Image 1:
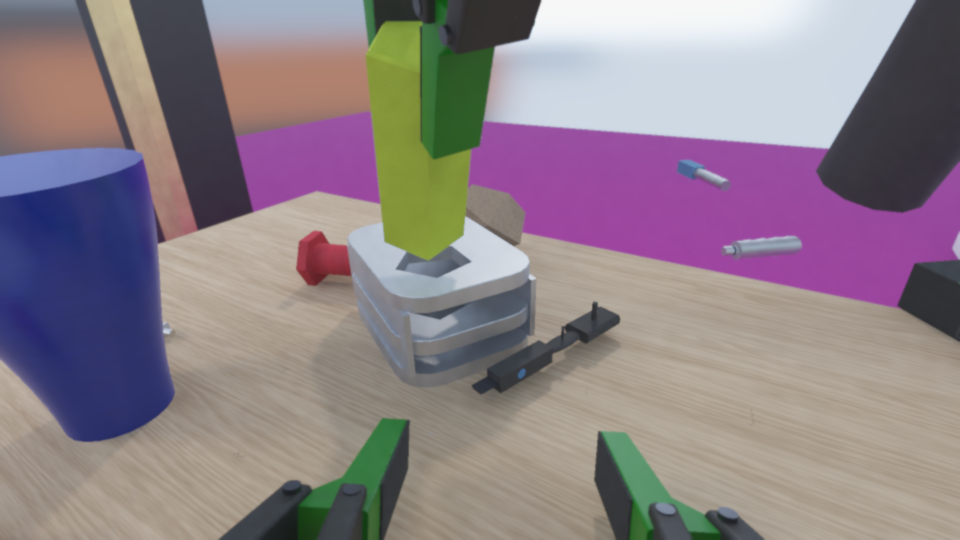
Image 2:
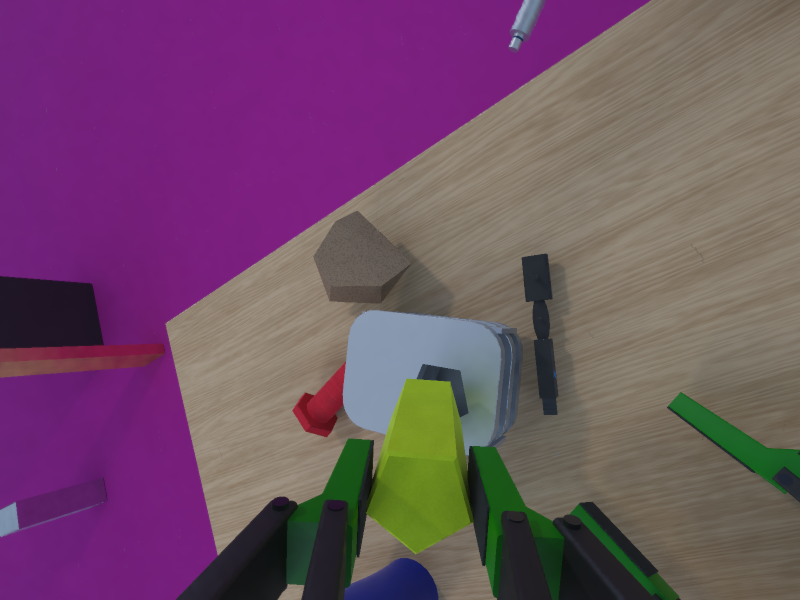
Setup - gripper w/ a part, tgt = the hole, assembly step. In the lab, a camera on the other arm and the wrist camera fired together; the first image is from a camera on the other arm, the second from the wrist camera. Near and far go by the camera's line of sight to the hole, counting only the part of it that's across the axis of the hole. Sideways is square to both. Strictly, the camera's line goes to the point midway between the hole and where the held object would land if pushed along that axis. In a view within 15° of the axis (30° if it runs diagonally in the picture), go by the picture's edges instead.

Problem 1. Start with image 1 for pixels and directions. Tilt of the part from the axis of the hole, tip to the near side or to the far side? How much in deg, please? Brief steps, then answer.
If it were straight, the part would be seen about 69° from end-on
It's seen about 44° from end-on
Its back end leans 69 - 44 = 25° to the near side, so its tip points to the far side
Answer: far side, 25 degrees
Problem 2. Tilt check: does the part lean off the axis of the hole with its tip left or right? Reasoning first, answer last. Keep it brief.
Tip at x=423, y=231
30 mm back along its center line: x=422, y=182
If it were straight, that would be at x=418, y=168
The difference has a component of 3.6 px right
At about 2.33 px/mm, that's 3.6 / 2.33 = 1.5 mm
Its back end leans asin(1.5 / 30) = 3° that way, so its tip points left
Answer: left
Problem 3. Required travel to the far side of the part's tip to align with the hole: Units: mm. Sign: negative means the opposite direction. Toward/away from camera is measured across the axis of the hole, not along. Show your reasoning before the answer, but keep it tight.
Image 1: tip at x=423, y=231, hole at x=432, y=260
Image 2: tip at x=426, y=408, hole at x=438, y=395
Let g be the gap along the axis, d the offset away from image 1's camera, and s the offset to the right in image 1
s ≈ -3.6 mm
In image 1 it looks 14.0 mm out along the axis: 0.91 g + 0.42 d = 14.0
In image 2 it looks 4.6 mm across the axis (down is positive): -0.75 d - 0.66 s = 4.6
Solving: g = 16.8 mm, d = -3.0 mm
Answer: 3.0
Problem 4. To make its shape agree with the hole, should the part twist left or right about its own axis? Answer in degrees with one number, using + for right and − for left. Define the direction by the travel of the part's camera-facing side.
-1
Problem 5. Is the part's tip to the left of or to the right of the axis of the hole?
left
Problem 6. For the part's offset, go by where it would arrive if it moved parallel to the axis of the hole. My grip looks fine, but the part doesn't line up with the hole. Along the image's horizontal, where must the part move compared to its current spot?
To the right of it.
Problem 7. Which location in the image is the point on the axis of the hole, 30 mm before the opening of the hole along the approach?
x=428, y=201
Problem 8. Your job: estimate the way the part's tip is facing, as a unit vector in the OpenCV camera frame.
[-0.08, 0.63, 0.77]
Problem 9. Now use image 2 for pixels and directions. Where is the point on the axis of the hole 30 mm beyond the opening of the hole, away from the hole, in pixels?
x=413, y=403
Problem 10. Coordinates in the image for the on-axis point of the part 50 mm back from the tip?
x=423, y=449
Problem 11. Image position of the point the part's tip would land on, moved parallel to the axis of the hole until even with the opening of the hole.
x=439, y=403
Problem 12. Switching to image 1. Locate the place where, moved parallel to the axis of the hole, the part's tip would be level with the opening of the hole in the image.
x=425, y=263
